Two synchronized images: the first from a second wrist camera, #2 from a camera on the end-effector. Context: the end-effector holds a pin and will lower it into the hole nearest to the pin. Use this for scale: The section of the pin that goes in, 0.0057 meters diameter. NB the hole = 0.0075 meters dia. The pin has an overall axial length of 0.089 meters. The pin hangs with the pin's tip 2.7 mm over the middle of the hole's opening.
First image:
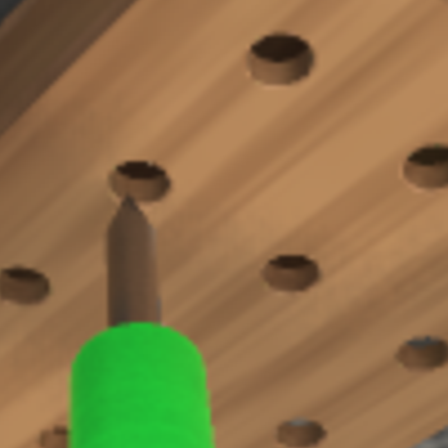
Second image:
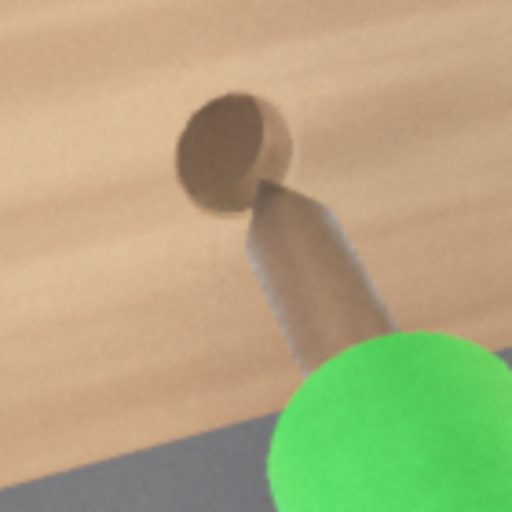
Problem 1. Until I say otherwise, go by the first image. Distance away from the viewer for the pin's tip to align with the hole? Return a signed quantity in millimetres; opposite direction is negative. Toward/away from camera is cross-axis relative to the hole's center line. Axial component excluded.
0.4
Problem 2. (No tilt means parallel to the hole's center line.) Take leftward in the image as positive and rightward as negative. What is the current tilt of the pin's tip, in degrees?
4°
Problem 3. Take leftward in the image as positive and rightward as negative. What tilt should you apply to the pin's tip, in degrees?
-4°
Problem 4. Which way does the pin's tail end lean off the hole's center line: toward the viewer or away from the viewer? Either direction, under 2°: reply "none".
Toward
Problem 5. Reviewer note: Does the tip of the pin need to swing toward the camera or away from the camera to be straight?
The tip needs to swing 13° toward the camera.
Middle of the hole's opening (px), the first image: (139, 184)
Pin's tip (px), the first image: (128, 197)
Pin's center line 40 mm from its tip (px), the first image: (140, 417)
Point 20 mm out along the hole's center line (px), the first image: (131, 309)
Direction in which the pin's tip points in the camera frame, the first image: [-0.06, -0.53, 0.84]
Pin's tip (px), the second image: (264, 184)
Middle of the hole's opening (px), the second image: (238, 155)
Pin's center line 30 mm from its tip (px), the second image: (385, 417)
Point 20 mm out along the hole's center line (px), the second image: (386, 251)
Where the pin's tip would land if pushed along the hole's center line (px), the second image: (246, 172)
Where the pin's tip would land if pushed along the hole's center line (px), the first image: (129, 181)
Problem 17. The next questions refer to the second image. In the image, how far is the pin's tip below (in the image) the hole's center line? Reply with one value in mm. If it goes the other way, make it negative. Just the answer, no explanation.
1.2
